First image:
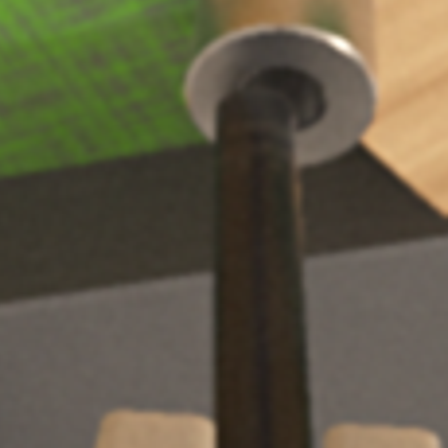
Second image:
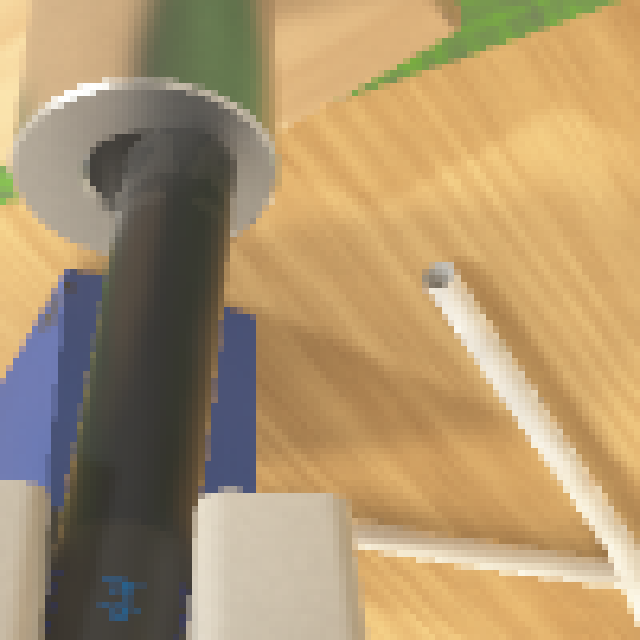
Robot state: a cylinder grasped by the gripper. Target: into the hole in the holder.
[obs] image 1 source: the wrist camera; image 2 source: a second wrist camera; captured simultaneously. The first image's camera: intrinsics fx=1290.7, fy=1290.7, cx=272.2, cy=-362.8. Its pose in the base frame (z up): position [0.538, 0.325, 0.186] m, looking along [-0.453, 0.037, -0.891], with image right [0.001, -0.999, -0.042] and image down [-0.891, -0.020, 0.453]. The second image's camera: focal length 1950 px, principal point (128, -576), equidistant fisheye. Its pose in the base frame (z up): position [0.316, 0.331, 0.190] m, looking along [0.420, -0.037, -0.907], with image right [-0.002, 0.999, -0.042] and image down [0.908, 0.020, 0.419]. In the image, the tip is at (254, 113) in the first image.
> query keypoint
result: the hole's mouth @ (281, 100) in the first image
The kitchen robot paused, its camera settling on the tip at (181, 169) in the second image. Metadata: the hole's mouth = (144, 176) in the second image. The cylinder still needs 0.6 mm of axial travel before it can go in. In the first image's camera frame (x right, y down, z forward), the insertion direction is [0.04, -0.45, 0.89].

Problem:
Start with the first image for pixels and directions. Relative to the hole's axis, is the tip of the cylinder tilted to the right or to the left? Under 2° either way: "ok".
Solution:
Left

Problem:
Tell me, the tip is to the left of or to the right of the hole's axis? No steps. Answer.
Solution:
Left

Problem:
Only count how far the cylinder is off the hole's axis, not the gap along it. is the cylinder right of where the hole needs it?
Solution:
no

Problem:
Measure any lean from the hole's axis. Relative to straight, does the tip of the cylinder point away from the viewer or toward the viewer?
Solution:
toward

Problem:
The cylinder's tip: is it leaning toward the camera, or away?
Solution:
toward

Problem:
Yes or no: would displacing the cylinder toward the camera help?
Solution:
Yes

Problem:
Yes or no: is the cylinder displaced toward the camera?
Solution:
No
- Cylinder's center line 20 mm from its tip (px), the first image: (258, 287)
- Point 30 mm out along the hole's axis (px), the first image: (269, 363)
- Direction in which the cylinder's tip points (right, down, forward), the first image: [-0.03, -0.51, 0.86]
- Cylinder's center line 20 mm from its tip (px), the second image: (154, 357)
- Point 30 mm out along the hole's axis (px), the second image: (127, 489)
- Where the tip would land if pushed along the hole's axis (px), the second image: (181, 164)
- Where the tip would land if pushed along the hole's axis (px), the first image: (255, 109)

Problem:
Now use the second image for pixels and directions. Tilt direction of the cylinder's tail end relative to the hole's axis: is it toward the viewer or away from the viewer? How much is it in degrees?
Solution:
4° toward

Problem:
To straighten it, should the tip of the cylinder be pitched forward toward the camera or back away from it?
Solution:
The tip should be pitched forward toward the camera.

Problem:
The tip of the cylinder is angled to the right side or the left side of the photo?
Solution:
It is angled to the right side.

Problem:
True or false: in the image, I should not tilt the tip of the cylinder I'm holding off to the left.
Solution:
False
